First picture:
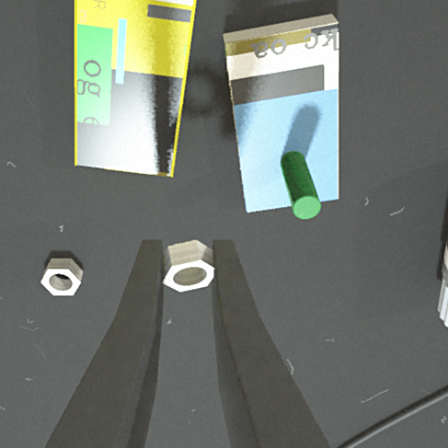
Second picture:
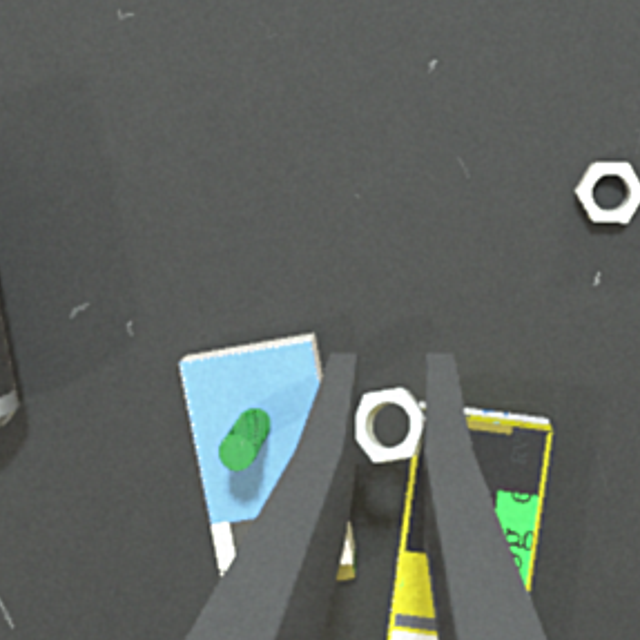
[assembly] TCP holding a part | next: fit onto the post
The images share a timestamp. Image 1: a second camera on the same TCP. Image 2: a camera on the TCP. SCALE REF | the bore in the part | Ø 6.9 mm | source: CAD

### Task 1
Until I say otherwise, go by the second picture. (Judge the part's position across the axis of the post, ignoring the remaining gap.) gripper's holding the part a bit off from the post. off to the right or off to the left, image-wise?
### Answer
to the right
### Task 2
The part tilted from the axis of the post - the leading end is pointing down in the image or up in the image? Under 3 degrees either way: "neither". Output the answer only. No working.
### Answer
down
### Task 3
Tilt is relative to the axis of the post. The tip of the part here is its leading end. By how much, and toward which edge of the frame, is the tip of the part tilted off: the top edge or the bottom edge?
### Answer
16° toward the bottom edge
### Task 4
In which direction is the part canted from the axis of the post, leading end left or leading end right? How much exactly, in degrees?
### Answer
right, 9 degrees
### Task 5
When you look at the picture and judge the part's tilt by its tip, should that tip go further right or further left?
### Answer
The tip should go further left.
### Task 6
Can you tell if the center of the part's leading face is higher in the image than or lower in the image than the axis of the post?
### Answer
higher
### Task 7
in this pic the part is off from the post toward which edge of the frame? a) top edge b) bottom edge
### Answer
a
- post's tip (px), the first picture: (306, 208)
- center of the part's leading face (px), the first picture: (185, 255)
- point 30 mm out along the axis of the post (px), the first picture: (340, 313)
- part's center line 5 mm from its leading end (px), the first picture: (189, 276)
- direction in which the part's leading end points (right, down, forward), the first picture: [-0.16, -0.81, 0.57]
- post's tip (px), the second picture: (236, 453)
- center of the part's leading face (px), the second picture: (394, 426)
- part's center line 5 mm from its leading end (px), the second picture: (388, 424)
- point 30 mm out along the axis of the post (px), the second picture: (200, 511)
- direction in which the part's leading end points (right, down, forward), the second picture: [0.16, 0.20, 0.97]
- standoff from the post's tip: 8 mm
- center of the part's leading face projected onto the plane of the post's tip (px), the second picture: (396, 414)
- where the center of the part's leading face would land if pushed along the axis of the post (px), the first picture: (186, 231)
